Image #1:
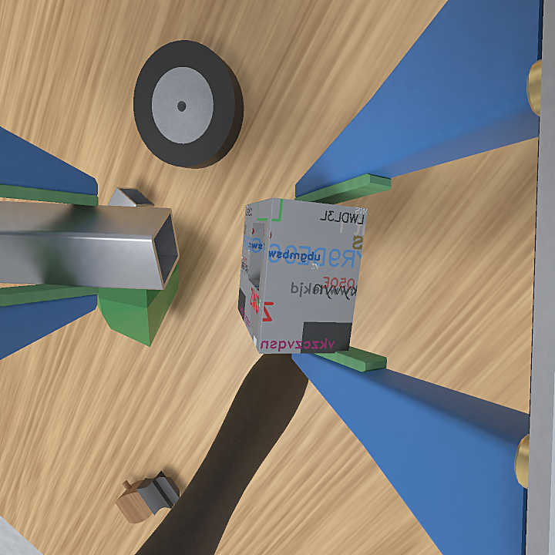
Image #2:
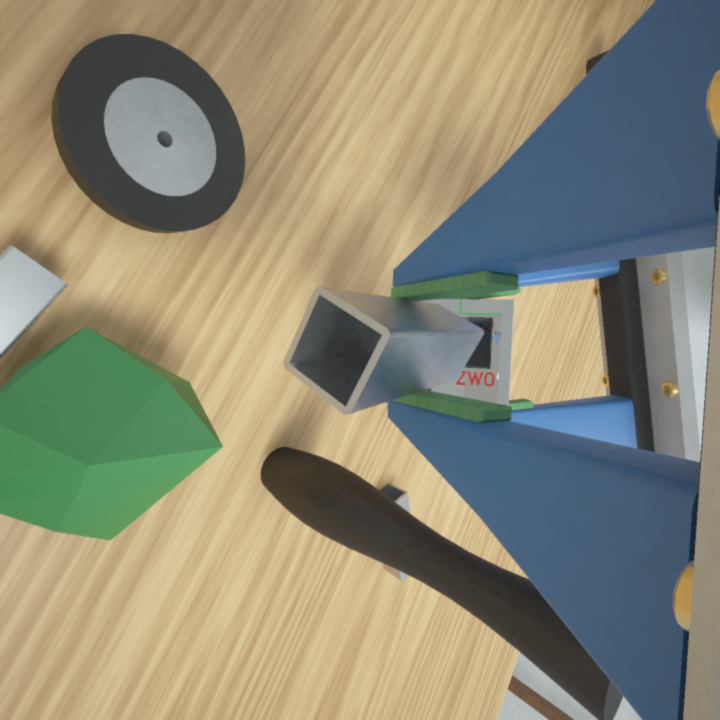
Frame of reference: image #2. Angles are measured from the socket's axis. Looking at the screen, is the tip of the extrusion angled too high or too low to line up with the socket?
Too high
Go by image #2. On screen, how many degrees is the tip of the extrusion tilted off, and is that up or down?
2°, up
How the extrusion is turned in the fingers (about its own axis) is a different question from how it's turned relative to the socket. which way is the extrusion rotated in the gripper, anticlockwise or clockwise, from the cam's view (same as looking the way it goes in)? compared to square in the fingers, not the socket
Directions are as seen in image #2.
clockwise
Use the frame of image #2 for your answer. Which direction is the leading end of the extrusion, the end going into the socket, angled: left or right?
right
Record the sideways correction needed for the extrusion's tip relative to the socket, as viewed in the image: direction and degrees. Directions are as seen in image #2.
Left, 15°
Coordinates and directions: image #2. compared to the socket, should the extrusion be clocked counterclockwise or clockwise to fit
counterclockwise
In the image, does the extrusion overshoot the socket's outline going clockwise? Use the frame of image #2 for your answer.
Yes.
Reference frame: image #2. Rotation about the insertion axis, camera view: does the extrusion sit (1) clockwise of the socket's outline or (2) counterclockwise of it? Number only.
1
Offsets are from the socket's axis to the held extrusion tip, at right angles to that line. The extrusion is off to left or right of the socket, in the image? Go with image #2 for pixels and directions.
Left
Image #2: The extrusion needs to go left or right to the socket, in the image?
Right
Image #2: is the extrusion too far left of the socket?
yes
